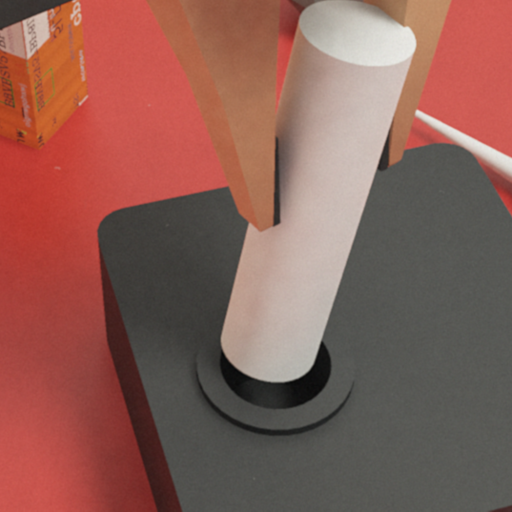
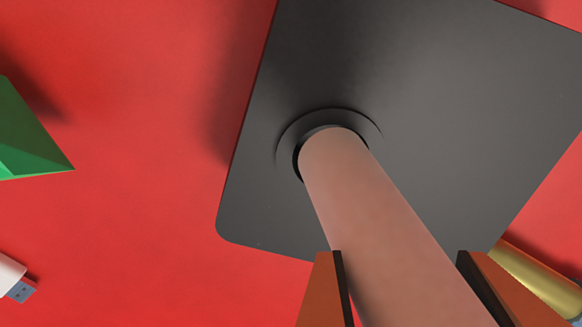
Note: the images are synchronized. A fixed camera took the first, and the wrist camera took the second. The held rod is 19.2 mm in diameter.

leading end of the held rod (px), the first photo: [268, 345]
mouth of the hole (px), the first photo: [275, 362]
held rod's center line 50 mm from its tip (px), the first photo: [323, 150]
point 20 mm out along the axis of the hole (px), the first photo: [280, 299]
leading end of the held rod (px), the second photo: [331, 158]
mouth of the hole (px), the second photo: [331, 159]
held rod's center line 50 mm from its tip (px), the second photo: [410, 298]
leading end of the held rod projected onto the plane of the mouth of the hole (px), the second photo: [330, 152]
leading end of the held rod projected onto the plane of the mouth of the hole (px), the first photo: [267, 355]

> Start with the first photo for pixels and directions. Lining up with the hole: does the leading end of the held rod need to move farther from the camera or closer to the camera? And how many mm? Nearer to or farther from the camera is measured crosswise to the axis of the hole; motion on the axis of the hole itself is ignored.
closer, 2 mm

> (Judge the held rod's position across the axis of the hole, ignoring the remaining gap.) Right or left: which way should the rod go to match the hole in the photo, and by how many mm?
Right, 2 mm

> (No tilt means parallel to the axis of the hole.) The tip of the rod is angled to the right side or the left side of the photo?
It is angled to the left side.

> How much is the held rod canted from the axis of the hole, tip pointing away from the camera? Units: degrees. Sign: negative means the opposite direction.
-7

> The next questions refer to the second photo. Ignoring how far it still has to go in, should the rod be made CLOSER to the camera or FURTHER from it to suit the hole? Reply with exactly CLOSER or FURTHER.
FURTHER

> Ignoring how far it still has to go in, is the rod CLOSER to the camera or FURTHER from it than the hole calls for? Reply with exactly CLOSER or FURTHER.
CLOSER
